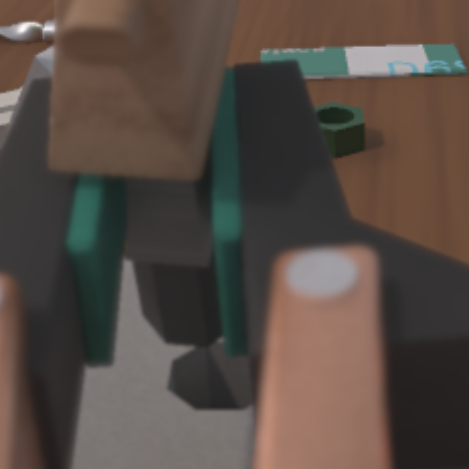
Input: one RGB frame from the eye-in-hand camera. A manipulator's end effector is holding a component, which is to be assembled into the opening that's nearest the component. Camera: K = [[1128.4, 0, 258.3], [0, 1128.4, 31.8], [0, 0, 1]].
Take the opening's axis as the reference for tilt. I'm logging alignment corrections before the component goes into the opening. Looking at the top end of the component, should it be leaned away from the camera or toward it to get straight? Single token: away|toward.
away
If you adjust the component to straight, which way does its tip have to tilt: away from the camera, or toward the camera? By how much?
Toward the camera, 21 degrees
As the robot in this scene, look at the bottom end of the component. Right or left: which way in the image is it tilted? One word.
right
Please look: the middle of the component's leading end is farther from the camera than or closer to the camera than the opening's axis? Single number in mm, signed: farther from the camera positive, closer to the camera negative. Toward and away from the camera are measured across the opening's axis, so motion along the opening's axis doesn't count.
-2
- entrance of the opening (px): [223, 374]
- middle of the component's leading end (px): [195, 305]
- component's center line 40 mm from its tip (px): [157, 32]
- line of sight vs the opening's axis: 53°
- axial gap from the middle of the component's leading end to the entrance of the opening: 11 mm
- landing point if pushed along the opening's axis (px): [200, 385]
